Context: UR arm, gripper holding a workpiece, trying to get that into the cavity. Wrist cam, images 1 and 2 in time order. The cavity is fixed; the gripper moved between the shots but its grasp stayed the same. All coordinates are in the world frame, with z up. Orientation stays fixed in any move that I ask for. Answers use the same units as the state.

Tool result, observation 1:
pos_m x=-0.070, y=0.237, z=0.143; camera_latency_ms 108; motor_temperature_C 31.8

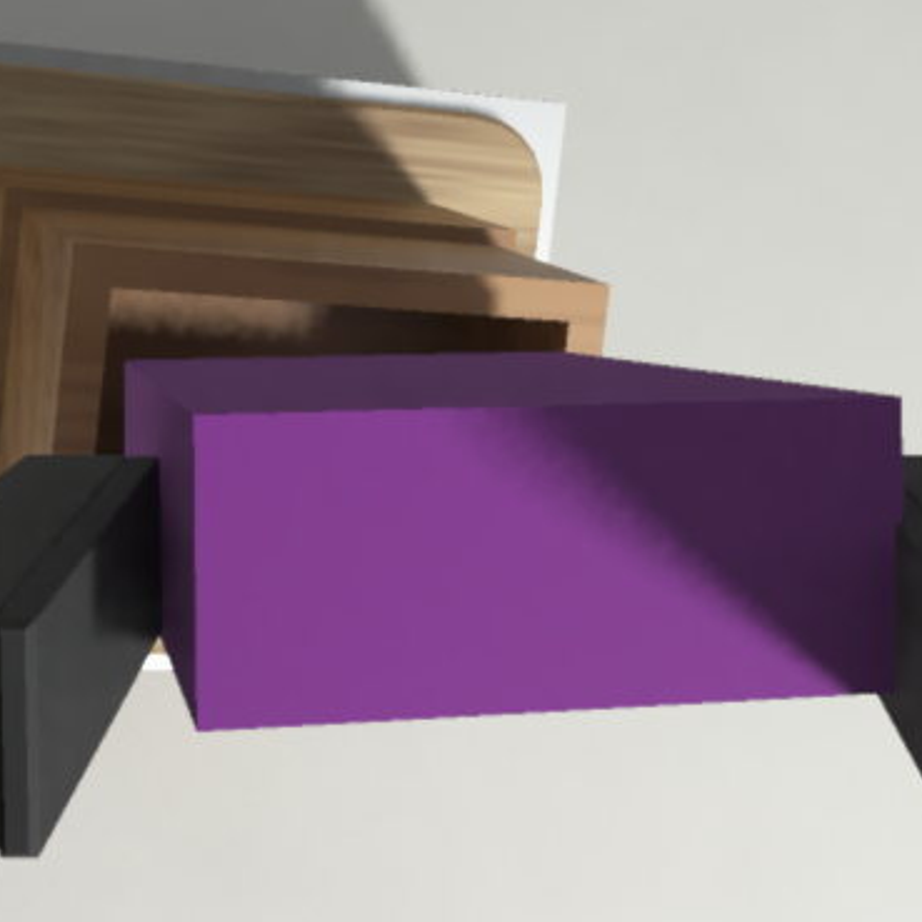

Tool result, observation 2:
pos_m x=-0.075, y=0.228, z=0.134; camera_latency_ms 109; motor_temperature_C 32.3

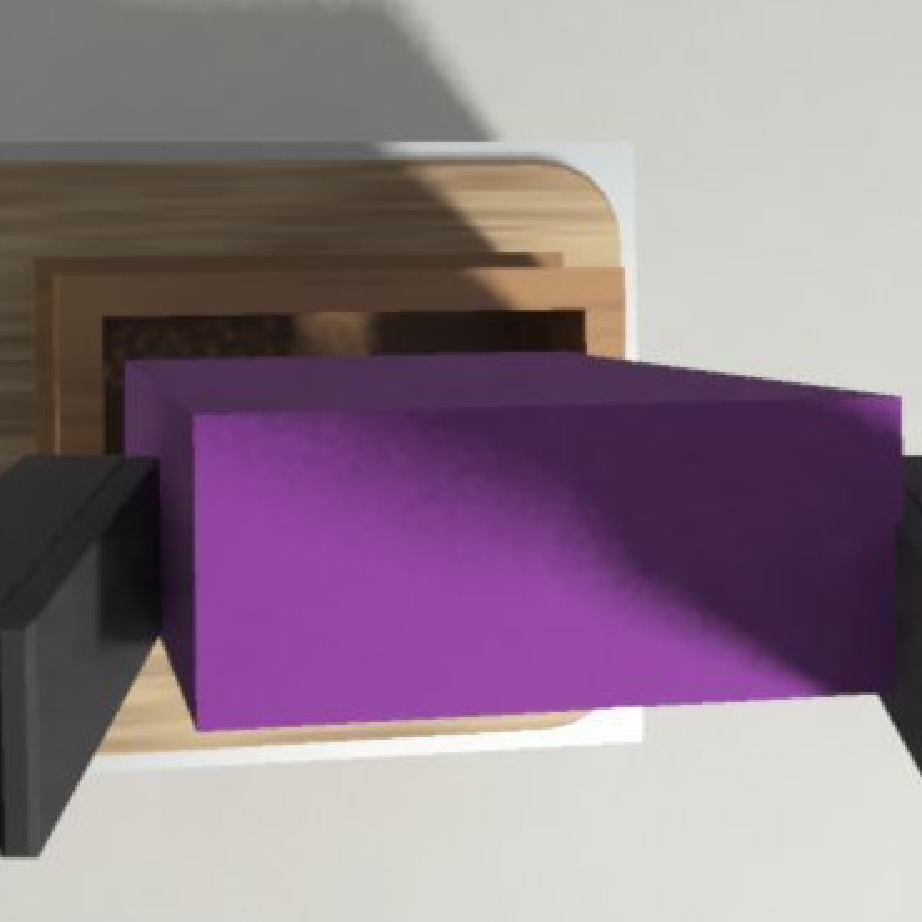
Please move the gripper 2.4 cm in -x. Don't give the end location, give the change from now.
x=-0.024, y=0.000, z=0.000

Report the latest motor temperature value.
32.3 C
